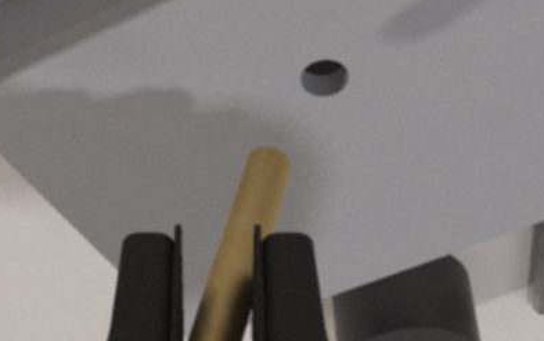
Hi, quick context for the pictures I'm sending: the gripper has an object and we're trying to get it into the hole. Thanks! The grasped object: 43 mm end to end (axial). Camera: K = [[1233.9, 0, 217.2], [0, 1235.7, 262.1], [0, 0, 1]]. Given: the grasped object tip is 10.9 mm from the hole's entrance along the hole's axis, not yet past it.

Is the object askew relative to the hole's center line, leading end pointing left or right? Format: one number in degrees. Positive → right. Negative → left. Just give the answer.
12
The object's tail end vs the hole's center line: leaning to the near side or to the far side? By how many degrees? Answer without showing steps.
near side, 10 degrees
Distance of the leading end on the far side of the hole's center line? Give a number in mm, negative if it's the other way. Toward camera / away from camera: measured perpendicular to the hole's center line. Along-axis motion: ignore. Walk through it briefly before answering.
Leading end at [269, 163], hole at [324, 78]
Gap along the axis ≈ 10.9 mm
Pushed straight in, it lands at [266, 107]
Its miss has a component of 23.7 px to the far side
Scale that way ≈ 5.37 px/mm
Offset = 23.7 / 5.37 = 4.4 mm
=> 4.4
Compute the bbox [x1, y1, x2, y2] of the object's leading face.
[250, 147, 288, 178]
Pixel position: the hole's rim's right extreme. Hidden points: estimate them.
[349, 76]
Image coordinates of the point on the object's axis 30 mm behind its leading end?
[222, 316]
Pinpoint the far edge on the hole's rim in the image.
[325, 96]
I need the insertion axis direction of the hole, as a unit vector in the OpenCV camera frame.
[-0.01, -0.77, 0.64]
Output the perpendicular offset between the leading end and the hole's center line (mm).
9.4 mm
